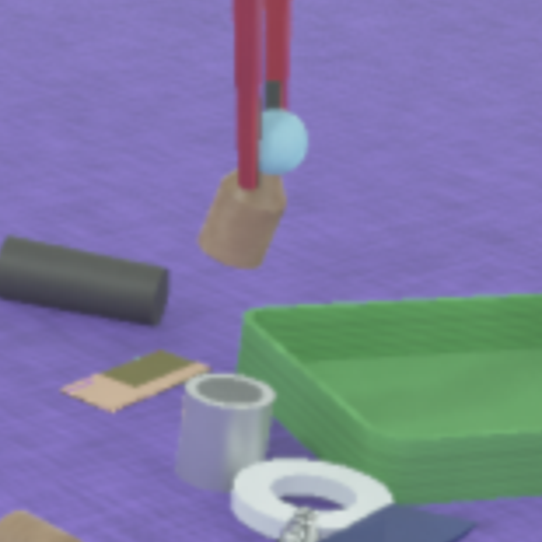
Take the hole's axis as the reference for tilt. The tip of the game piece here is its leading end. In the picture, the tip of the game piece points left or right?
left
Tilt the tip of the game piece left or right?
Right
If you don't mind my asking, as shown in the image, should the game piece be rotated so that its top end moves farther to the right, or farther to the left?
Its top end should move 14.1° farther to the left.
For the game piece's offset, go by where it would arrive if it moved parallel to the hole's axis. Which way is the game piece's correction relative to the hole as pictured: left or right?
Right
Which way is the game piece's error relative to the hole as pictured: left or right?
Left
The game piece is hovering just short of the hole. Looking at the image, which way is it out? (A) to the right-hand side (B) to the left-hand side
B
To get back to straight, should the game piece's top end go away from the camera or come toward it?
Away
